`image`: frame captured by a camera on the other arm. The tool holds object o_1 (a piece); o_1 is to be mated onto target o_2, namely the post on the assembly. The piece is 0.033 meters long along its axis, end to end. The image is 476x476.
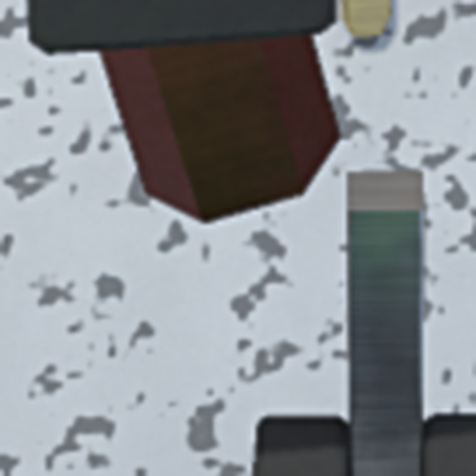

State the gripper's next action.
Swing the piece's back end 13° right, pivoting on its leading end. Twist it 9° clockwise, as seen from its back end. Shift the piece 11.1 mm right and 5.4 mm away from the camera. Then guide it straight on.
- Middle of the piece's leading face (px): (245, 169)
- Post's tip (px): (385, 190)
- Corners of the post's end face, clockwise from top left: (346, 170), (423, 170), (425, 210), (345, 210)
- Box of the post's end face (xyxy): [345, 170, 425, 210]
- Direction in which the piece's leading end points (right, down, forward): [0.22, 0.87, 0.43]
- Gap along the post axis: 5.3 mm
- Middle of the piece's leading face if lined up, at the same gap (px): (385, 132)
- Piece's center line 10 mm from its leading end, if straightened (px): (241, 54)
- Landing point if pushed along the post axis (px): (247, 228)
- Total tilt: 13°
